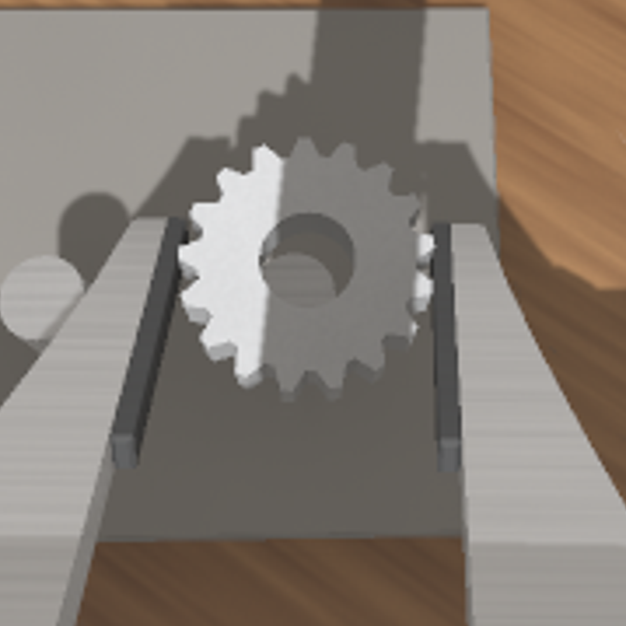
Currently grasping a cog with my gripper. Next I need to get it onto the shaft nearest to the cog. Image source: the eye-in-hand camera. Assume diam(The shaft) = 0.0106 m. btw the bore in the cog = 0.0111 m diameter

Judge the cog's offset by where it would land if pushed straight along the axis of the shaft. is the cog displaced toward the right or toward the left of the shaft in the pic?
toward the right

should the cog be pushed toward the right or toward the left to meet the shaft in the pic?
toward the left
